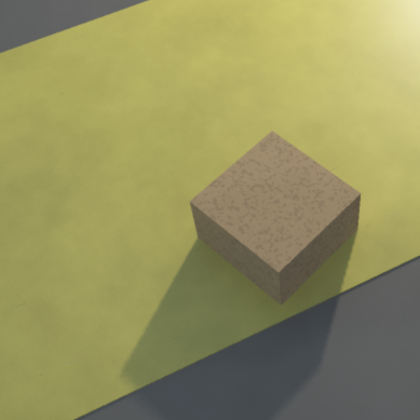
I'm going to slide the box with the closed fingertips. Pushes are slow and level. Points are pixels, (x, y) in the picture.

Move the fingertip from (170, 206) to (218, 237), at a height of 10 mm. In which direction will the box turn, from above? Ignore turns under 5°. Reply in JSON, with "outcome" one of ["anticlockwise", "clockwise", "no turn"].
{"outcome": "anticlockwise"}
